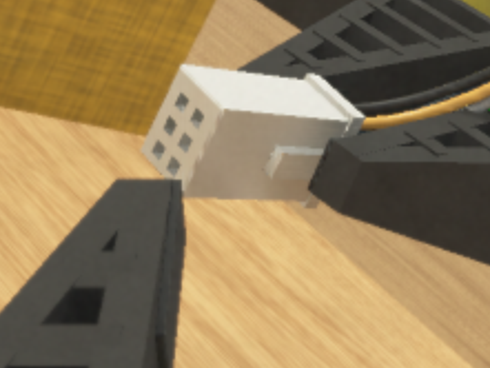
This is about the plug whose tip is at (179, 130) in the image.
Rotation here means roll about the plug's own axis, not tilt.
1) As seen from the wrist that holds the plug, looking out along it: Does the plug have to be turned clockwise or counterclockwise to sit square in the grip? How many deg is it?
4° clockwise
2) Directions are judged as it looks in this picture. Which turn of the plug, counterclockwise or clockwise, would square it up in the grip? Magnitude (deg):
4° counterclockwise
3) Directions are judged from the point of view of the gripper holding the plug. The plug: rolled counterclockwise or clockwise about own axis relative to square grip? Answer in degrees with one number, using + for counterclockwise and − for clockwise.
4
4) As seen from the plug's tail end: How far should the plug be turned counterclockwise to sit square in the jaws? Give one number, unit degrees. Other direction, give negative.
-4
